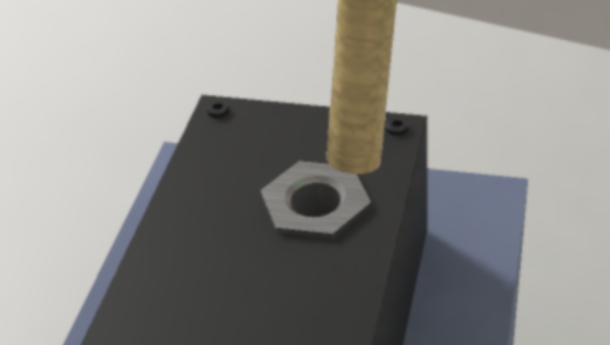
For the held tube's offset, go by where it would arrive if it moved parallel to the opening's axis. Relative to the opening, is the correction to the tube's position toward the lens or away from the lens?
Away from the lens
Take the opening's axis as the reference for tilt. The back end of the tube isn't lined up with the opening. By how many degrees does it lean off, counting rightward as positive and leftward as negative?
+7°
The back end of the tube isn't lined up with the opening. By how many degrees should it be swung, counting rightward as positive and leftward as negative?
-7°
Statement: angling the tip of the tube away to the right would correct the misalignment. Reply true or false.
true
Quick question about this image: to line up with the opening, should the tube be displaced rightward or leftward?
It should be displaced leftward.
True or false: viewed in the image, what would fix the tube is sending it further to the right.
False
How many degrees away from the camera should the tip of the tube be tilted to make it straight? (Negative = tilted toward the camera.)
9°
